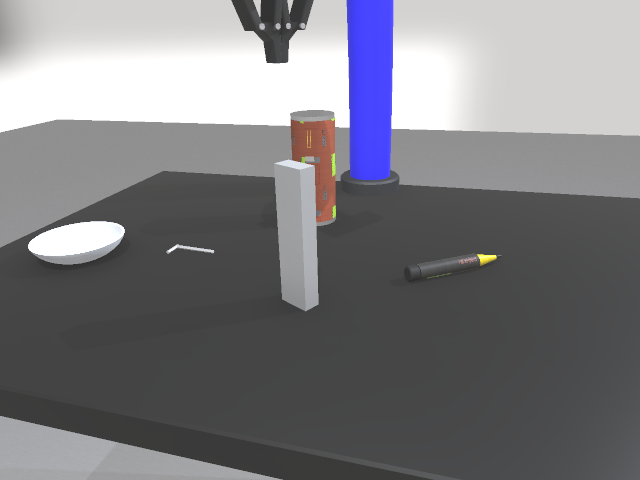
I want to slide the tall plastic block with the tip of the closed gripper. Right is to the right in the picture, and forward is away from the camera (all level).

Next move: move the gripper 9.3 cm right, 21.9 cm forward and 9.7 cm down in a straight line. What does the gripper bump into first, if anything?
Nothing
